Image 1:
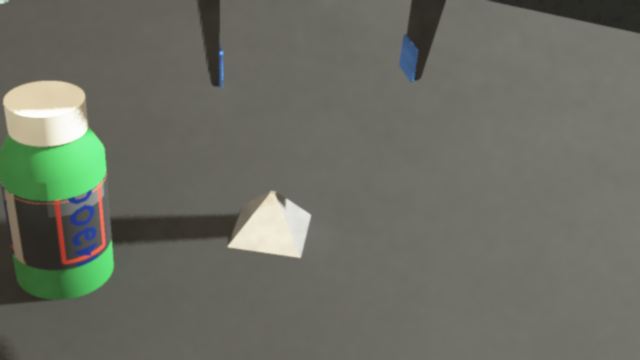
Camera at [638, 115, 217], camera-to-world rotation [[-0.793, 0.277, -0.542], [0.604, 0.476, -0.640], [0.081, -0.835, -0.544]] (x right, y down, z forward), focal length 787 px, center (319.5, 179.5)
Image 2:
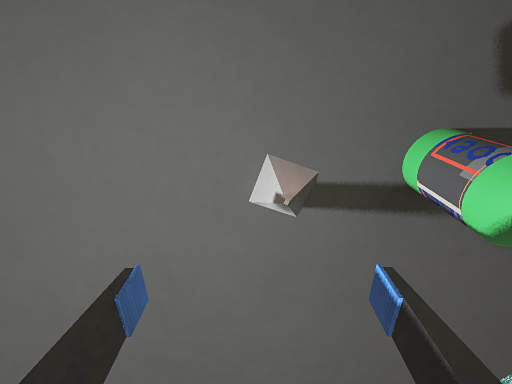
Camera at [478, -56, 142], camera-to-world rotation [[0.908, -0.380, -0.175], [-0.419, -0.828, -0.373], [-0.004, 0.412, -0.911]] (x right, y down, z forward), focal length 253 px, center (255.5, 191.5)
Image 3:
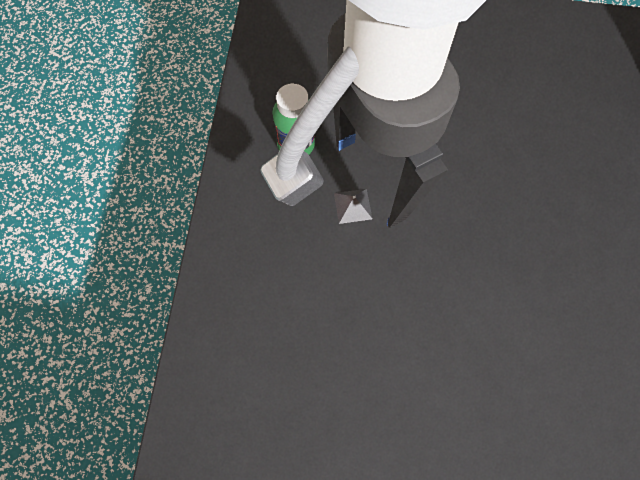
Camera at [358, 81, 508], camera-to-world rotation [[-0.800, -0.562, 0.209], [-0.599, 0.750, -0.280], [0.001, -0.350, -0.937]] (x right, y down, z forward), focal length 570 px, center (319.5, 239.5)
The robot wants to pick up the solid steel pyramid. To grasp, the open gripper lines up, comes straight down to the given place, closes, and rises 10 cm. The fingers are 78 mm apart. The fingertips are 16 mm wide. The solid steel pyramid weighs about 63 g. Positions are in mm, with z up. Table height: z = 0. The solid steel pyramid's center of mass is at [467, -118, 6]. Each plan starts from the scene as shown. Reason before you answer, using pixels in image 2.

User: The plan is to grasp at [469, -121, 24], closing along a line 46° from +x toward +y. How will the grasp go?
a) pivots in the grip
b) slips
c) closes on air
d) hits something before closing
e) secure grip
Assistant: Open fingertips: [266, 263] and [324, 140]
Their height above the table: 24 mm
Way in: clear.
Between the pads: nothing. They close 3 mm short of it.
Answer: c

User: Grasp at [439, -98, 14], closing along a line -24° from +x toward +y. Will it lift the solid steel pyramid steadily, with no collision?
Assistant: Open fingertips: [153, 188] and [294, 187]
Their height above the table: 14 mm
Way in: a finger hits the solid steel pyramid at [295, 195].
Answer: No.
